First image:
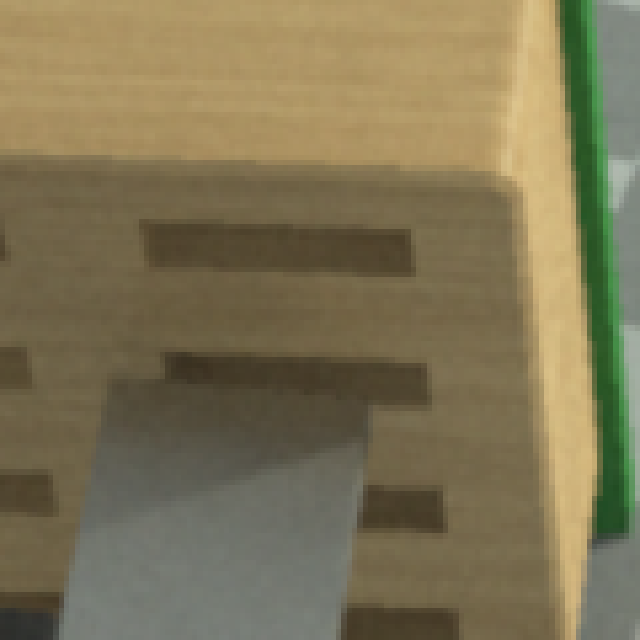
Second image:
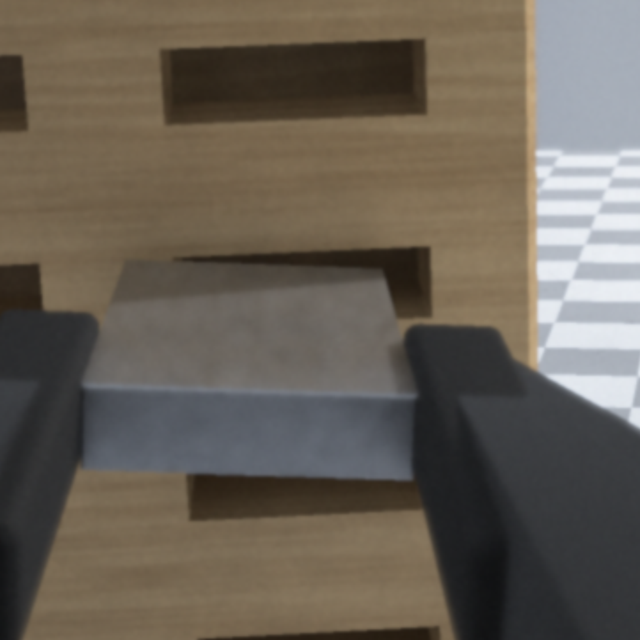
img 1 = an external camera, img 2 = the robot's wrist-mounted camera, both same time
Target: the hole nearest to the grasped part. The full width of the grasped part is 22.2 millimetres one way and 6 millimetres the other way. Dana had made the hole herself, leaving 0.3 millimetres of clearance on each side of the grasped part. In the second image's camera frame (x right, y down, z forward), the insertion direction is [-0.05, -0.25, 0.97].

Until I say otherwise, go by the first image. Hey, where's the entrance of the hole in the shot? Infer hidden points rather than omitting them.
(297, 380)
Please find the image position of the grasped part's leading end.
(240, 406)
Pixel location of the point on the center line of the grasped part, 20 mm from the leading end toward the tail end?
(204, 607)
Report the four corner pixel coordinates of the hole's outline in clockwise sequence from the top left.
(161, 352), (426, 362), (432, 408), (169, 398)
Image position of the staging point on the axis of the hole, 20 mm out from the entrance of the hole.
(263, 580)
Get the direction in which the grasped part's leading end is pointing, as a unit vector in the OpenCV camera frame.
[0.06, -0.66, 0.75]
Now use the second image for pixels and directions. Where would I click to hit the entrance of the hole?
(303, 287)
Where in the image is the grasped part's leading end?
(253, 297)
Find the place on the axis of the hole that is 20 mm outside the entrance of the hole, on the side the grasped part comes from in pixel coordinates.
(308, 347)
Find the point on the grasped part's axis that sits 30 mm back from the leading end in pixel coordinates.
(250, 397)
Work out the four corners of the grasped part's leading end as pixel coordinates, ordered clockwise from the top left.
(125, 258), (381, 268), (378, 334), (124, 325)
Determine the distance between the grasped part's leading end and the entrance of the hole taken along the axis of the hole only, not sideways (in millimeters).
2.9 mm
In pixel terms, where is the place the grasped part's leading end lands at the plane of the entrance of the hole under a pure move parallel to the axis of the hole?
(253, 289)
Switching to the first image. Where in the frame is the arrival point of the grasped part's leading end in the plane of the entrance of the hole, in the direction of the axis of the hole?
(245, 378)
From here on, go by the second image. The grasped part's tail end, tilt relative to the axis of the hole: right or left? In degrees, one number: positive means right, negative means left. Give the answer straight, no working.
0
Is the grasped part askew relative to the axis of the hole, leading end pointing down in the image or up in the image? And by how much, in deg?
0°
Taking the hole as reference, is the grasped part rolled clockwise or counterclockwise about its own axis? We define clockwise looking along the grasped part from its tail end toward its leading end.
Clockwise
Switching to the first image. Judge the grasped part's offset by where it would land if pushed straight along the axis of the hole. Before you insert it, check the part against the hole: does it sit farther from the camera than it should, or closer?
Farther
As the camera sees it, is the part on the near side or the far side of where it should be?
the far side
